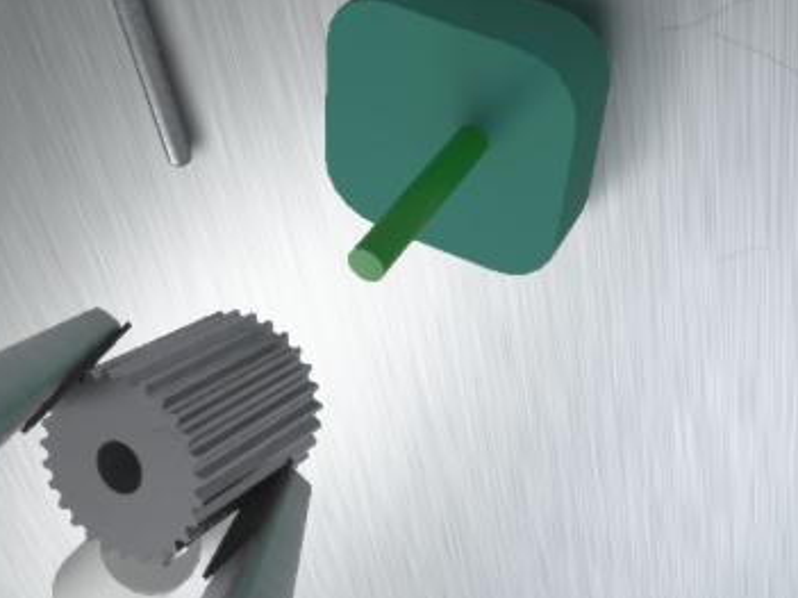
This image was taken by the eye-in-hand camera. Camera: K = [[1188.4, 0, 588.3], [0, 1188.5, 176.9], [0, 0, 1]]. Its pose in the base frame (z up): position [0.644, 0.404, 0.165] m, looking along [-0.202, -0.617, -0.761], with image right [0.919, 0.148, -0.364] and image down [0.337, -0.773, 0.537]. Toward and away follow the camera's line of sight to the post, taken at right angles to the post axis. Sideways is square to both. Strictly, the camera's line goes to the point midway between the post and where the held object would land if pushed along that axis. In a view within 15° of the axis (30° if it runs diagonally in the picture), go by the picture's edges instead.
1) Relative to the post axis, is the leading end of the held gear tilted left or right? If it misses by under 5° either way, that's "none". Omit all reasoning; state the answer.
right

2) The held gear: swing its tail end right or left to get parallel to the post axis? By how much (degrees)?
right, 14°

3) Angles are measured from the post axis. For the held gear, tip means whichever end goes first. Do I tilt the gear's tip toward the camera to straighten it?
Yes.

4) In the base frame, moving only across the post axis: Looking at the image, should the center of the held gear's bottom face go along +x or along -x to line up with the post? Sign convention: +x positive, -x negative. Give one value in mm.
0.9

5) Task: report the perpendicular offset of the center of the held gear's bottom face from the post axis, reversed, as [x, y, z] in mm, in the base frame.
[0.9, 0.0, 0.0]

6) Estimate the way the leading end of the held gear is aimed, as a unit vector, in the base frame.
[0.09, -0.36, -0.93]

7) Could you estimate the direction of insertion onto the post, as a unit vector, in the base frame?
[0.00, 0.00, -1.00]

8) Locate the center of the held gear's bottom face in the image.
(247, 394)

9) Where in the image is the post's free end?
(365, 265)

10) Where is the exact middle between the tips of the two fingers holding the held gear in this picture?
(188, 416)

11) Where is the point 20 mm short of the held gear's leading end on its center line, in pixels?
(136, 457)

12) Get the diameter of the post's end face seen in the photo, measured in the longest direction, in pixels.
42 px

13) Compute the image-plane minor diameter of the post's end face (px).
27 px

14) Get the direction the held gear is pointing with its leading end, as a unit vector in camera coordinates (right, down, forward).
[0.36, -0.19, 0.91]

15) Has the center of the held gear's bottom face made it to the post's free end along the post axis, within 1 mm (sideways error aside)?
no

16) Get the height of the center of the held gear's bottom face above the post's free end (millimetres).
28.5 mm

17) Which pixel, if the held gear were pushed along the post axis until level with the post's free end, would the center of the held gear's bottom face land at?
(360, 263)
